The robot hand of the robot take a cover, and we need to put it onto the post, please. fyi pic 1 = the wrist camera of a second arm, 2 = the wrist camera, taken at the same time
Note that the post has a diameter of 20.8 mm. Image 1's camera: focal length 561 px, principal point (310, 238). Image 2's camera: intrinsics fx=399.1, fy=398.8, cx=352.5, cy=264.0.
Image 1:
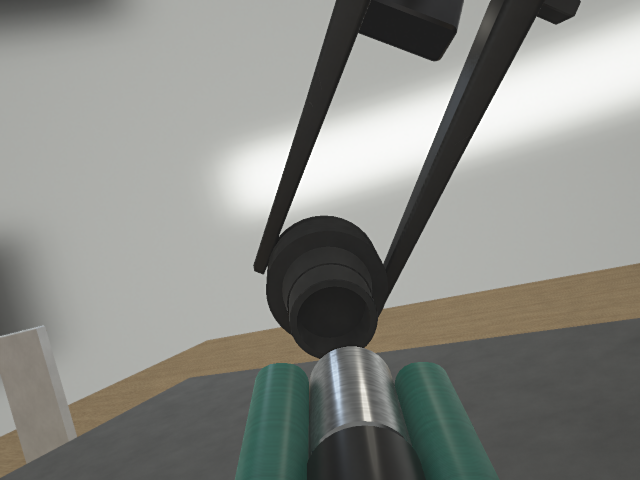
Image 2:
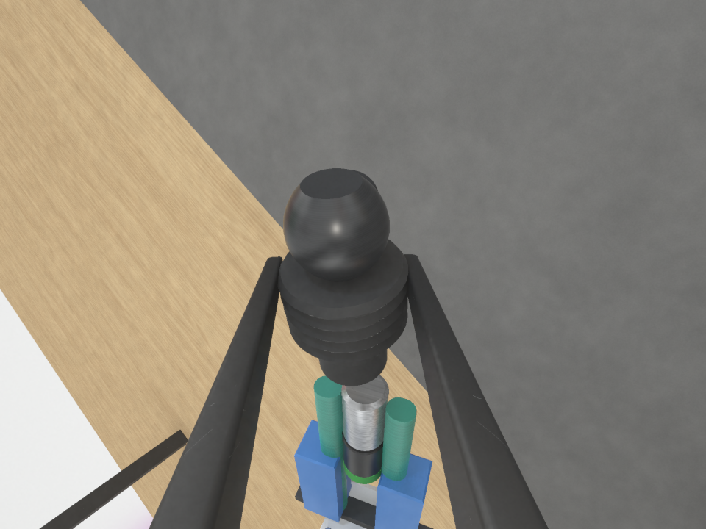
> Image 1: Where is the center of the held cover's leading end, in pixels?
(333, 321)

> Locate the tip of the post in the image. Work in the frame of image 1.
(350, 381)

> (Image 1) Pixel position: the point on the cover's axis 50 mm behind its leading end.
(322, 264)

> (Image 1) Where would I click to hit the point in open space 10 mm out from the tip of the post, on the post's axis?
(347, 363)

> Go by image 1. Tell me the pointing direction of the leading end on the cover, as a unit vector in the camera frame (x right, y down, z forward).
[0.05, 0.29, -0.96]

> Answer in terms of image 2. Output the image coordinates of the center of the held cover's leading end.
(353, 356)

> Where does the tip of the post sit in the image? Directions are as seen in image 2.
(365, 387)

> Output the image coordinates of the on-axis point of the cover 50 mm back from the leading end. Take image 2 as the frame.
(340, 256)

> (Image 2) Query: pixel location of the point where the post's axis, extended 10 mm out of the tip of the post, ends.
(365, 372)

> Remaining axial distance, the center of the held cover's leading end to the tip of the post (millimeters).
25.8 mm

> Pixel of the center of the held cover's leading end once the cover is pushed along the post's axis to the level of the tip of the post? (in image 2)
(353, 395)

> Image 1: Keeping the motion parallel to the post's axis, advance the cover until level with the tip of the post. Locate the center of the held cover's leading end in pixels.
(337, 360)

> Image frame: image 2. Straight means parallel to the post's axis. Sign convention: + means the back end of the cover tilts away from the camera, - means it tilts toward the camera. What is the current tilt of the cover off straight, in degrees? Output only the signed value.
-2

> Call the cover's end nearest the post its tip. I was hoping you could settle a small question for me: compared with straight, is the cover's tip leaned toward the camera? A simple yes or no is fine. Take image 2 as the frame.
No

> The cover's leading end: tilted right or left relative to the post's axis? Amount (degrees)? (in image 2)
right, 4°

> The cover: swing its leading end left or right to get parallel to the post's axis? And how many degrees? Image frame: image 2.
left, 4°

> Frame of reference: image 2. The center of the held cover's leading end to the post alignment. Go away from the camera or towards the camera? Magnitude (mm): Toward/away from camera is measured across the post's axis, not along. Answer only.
away, 4.4 mm

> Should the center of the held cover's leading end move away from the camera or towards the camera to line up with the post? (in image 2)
away
